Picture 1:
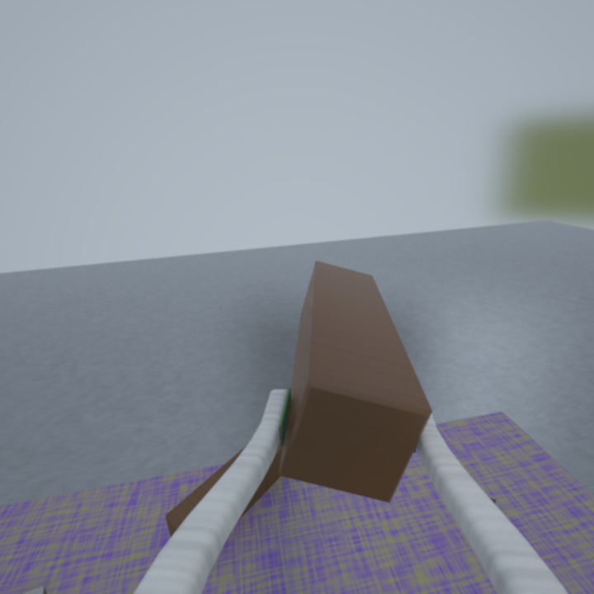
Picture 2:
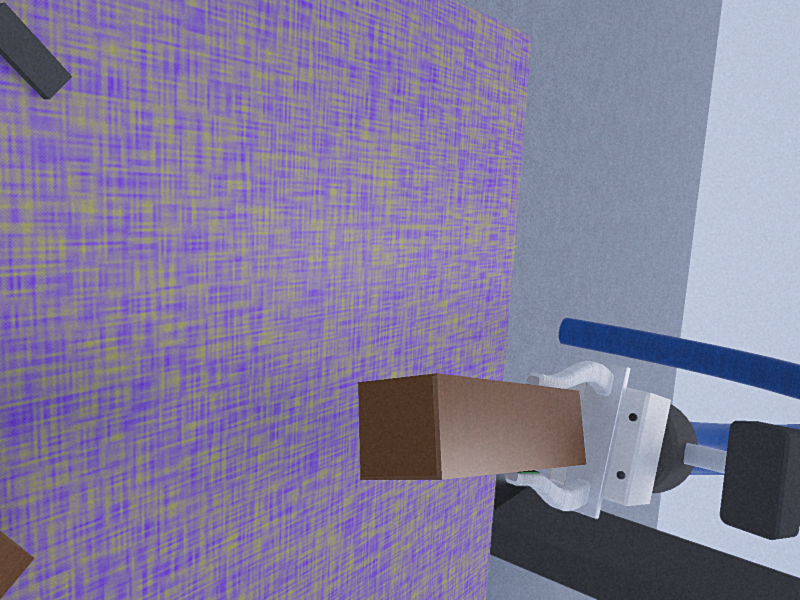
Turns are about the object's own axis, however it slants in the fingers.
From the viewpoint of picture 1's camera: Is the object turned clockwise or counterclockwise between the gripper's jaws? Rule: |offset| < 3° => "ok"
Clockwise
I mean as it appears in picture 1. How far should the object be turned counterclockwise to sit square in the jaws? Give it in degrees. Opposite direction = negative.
+17
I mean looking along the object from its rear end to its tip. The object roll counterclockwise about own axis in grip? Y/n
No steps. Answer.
No
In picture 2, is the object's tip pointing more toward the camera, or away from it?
Toward
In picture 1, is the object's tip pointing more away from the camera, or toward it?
Away
